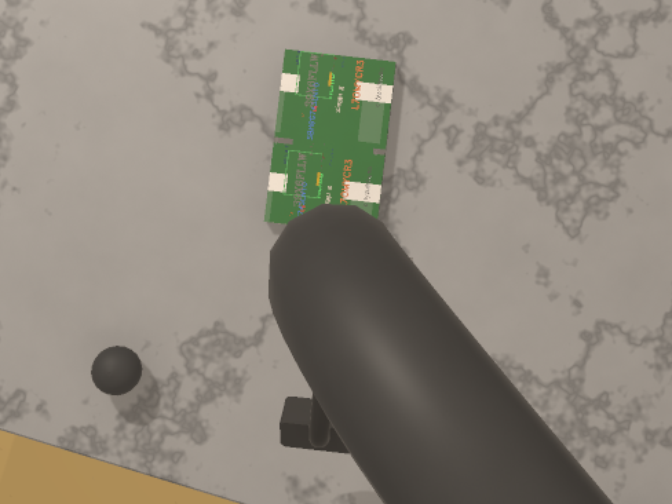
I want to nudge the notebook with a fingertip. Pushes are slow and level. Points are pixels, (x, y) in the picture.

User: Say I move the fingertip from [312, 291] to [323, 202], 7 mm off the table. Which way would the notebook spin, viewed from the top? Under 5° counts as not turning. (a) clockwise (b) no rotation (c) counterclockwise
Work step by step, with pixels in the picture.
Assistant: In the picture, it goes mostly up.
The center of mass is at [330, 142].
The push's line passes through the center of mass.
Pushing up, through the center of mass, slides it with almost no turn.
Answer: b
